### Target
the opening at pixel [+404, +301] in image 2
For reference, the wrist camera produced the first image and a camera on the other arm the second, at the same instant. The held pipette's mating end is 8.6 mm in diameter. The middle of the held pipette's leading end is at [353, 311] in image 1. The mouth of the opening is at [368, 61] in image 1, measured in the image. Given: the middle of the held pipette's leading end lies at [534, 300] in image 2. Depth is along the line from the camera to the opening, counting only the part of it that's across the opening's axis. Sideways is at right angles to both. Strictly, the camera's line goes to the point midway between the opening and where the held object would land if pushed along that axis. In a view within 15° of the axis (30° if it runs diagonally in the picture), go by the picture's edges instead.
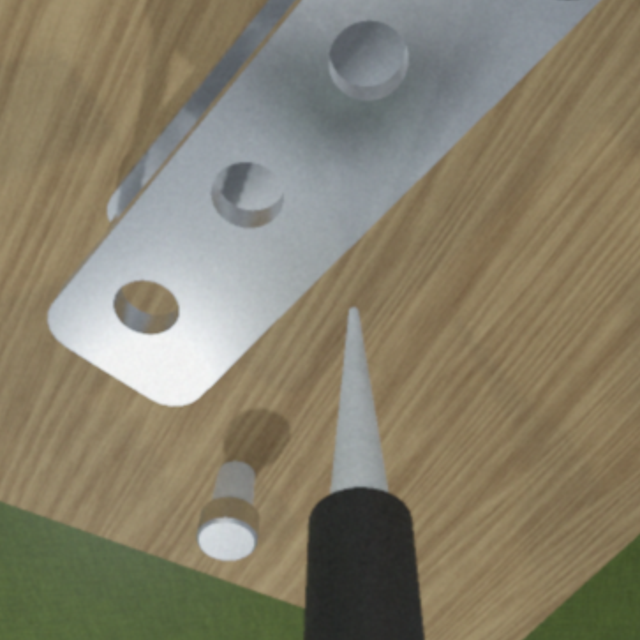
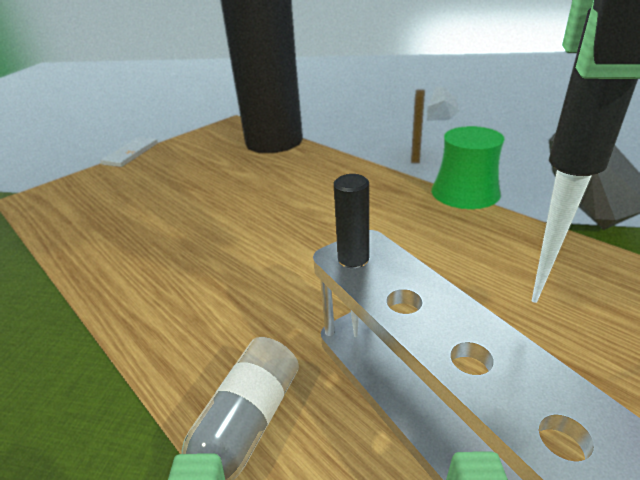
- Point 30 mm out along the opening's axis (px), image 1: [375, 125]
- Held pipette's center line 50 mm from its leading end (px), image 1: [360, 520]
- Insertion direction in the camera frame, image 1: [0.00, -0.53, 0.85]
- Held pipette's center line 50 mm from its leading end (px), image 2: [576, 165]
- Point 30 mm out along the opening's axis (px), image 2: [408, 237]
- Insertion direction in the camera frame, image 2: [0.07, 0.80, 0.59]
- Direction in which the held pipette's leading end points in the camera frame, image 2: [0.07, 0.80, 0.59]
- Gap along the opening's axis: 11.1 mm
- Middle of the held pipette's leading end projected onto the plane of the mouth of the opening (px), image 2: [527, 323]
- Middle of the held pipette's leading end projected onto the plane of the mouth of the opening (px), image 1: [352, 280]

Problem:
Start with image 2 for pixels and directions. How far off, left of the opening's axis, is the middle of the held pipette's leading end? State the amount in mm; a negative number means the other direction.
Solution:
-43.2

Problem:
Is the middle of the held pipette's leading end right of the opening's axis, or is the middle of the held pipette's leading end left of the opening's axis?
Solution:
Right

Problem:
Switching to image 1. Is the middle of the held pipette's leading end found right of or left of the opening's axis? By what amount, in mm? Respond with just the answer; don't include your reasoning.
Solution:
Left, 5.1 mm

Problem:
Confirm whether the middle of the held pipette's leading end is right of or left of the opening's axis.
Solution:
Left
